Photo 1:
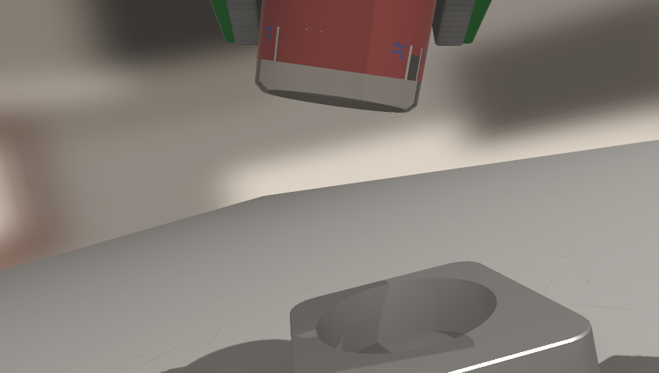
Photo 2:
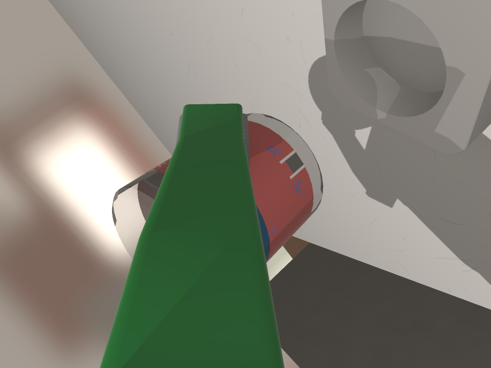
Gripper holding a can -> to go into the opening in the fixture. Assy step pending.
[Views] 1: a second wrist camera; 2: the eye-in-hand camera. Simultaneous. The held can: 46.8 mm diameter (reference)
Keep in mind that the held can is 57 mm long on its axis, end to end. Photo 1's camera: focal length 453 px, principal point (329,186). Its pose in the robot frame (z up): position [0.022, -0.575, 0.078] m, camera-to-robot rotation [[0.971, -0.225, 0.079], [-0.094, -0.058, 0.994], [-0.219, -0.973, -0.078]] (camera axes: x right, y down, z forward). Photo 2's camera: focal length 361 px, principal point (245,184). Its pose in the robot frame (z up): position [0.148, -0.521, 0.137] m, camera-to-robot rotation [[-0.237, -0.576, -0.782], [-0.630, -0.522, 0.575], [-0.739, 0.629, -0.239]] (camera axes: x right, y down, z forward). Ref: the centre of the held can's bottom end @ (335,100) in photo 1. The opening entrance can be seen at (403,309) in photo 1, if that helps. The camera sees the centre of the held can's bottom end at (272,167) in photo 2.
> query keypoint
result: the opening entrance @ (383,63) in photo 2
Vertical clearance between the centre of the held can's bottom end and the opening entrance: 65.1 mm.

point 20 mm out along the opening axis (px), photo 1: (389,245)
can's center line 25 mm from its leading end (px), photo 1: (347,9)
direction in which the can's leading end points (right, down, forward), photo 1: [-0.14, 0.96, 0.25]
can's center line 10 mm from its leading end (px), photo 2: (256,180)
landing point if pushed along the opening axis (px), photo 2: (380,74)
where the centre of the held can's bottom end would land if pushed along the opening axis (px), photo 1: (382,313)
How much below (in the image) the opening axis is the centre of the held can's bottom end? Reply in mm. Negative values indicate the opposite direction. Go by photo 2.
3
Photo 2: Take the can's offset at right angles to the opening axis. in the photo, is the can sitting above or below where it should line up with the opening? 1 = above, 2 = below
2
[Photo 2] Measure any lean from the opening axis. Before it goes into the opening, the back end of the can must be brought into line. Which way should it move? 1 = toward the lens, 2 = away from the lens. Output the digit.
2
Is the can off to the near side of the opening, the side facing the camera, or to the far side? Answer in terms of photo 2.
far
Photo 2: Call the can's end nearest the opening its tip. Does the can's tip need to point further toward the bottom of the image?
No
